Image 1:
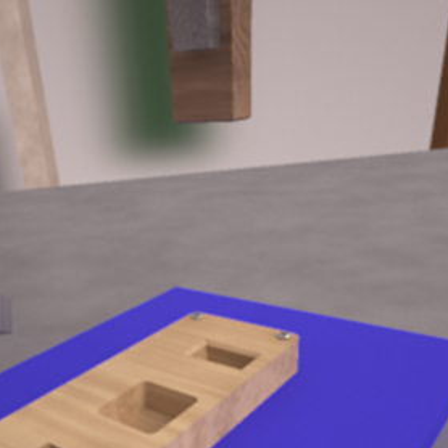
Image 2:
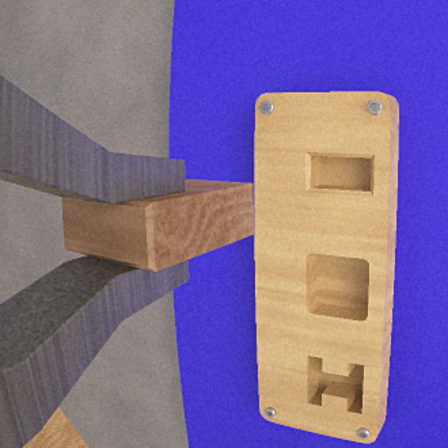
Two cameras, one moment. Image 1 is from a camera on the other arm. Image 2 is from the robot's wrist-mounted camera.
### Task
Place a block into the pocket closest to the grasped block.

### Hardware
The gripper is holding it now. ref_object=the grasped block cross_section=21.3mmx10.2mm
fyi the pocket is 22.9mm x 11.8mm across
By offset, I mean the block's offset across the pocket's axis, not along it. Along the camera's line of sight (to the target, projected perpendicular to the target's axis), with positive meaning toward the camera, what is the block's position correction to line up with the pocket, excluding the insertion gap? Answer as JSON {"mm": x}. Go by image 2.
{"mm": 1.0}
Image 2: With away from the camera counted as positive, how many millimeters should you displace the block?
-1.0 mm
